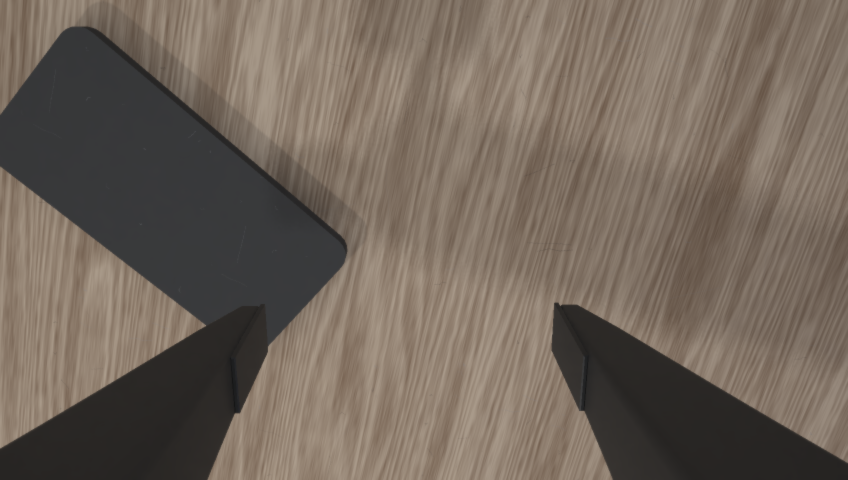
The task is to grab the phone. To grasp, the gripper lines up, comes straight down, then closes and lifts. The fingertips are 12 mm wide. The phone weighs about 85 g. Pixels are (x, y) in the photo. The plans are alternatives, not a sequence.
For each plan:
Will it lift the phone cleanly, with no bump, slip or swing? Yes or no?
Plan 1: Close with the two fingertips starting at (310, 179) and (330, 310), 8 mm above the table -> No
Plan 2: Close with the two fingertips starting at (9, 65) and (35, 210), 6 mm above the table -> No
